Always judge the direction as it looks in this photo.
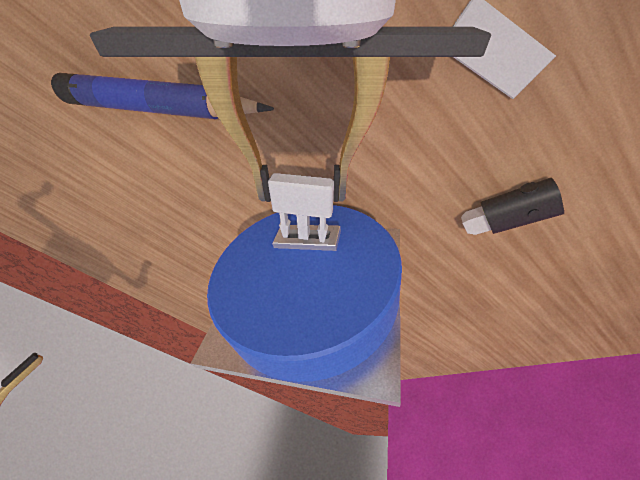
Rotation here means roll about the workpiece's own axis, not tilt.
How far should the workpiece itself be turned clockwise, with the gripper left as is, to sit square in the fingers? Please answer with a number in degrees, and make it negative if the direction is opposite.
-10
